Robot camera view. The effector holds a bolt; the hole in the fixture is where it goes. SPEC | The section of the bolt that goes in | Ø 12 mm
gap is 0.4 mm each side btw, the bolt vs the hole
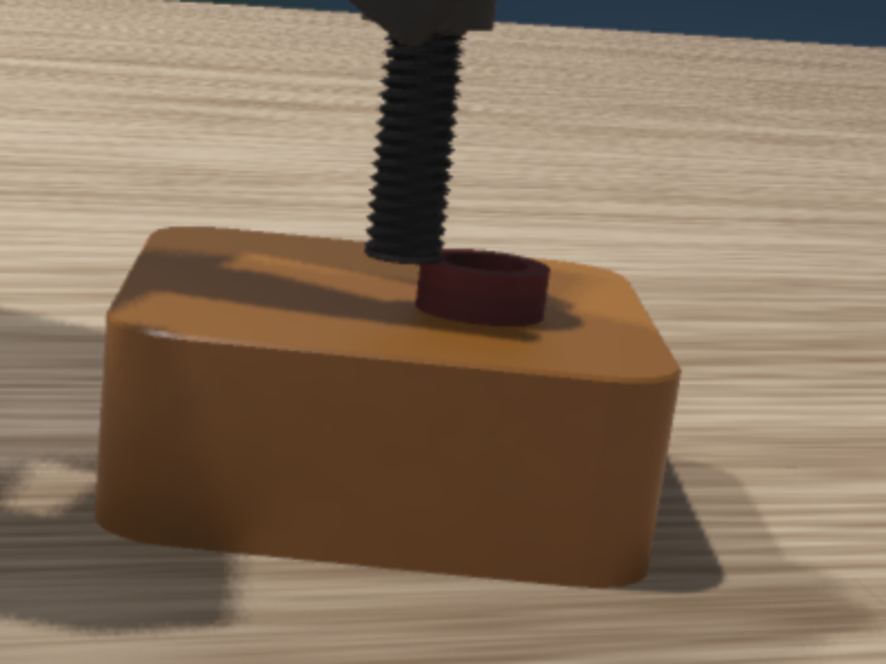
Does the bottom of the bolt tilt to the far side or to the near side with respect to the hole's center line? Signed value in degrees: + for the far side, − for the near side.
0
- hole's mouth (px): [485, 262]
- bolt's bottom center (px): [403, 257]
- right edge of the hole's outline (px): [528, 266]
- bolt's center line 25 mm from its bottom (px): [421, 80]
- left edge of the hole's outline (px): [442, 257]
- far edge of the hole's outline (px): [485, 254]
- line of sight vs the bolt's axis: 80°
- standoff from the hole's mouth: 0.2 mm
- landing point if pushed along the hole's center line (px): [402, 258]
